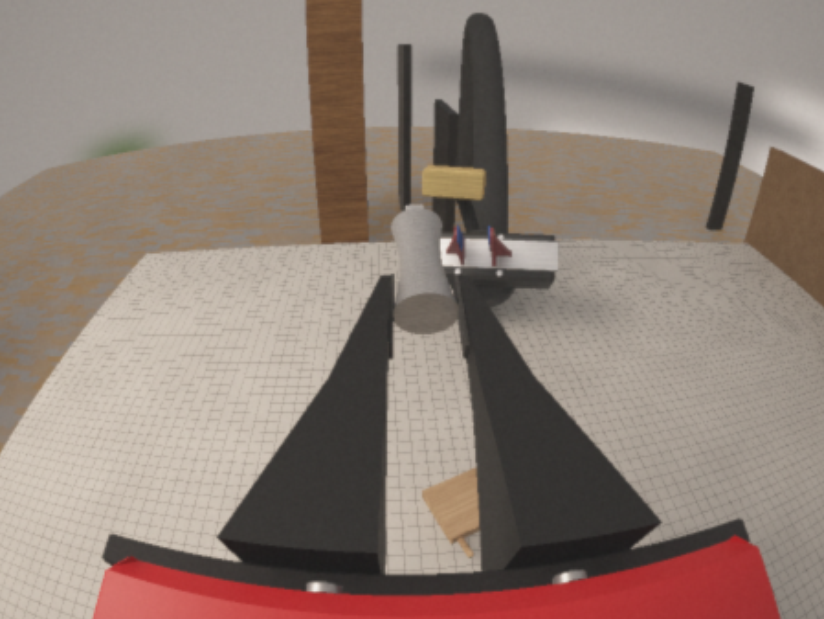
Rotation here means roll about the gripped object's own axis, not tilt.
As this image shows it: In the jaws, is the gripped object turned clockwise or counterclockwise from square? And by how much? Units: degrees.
4.3 degrees counterclockwise

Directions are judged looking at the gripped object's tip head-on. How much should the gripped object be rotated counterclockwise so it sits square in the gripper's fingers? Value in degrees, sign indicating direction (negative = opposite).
4.3
